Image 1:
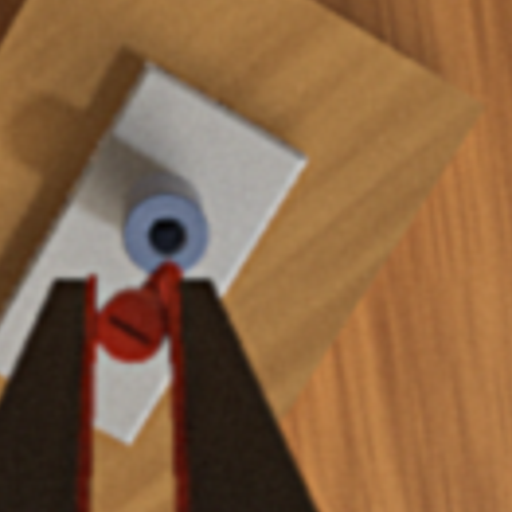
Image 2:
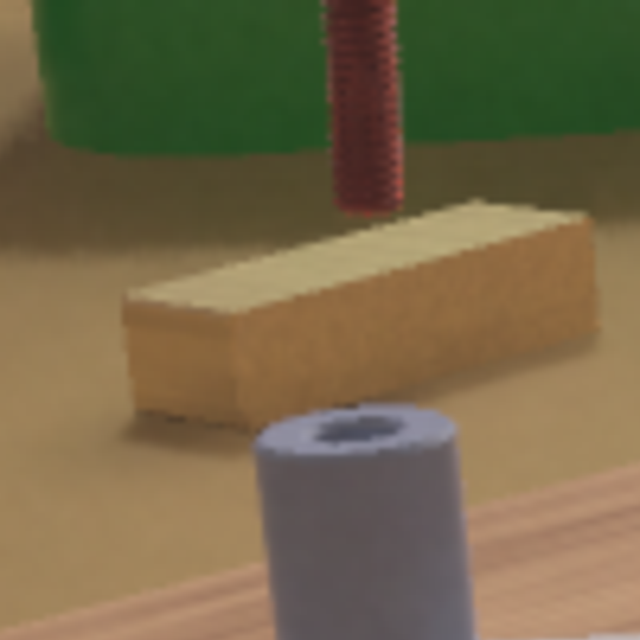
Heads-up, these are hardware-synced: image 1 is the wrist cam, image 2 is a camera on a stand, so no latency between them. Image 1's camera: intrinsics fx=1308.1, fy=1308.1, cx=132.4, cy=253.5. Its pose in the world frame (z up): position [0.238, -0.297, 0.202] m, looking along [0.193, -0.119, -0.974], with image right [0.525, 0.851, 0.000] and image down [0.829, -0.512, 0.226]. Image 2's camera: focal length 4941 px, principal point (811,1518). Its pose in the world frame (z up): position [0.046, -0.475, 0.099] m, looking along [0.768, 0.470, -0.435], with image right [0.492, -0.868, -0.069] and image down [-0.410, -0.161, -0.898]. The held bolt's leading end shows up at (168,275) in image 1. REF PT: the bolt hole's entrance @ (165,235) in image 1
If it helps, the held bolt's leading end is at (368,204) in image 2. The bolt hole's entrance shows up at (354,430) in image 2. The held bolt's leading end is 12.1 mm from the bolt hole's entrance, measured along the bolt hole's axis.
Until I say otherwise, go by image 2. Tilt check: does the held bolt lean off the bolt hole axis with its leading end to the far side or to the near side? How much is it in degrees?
far side, 10°
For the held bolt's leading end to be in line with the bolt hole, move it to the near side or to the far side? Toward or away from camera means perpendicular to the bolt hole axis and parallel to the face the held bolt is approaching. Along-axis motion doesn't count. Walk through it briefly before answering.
Image 2: leading end at (368,204), bolt hole at (354,430)
Image 1: leading end at (168,275), bolt hole at (165,235)
Let g be the gap along the axis, d the offset away from image 2's camera, and s the offset to the right in image 2
s ≈ 2.2 mm
In image 2 it looks 12.0 mm out along the axis: 0.97 g + 0.22 d = 12.0
In image 1 it looks -0.2 mm across the axis (right is positive): 0.87 d - 0.49 s = -0.2
Solving: g = 12.1 mm, d = 1.0 mm
So: near side
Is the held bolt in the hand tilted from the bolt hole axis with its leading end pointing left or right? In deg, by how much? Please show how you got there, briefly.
Leading end at (368,204)
10 mm back along its center line: (360,24)
If it were straight, that would be at (348,17)
The difference has a component of 10.6 px right
At about 18.52 px/mm, that's 10.6 / 18.52 = 0.6 mm
Its rear end leans asin(0.6 / 10) = 3° that way, so its leading end points left
So: left, 3°
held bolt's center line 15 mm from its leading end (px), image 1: (147,305)
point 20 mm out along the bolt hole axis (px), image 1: (170,272)
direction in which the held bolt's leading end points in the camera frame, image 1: [0.19, -0.21, 0.96]
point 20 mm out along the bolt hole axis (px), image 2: (313,63)
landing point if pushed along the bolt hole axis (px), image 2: (392,422)
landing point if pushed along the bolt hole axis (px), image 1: (166,253)
